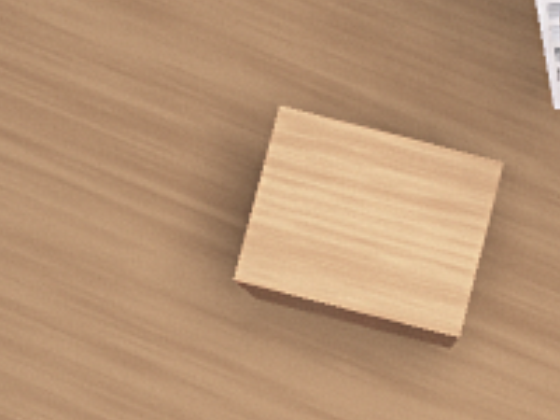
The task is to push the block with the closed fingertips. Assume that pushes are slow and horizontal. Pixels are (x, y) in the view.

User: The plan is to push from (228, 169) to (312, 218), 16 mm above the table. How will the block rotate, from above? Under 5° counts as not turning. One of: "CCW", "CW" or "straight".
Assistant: straight
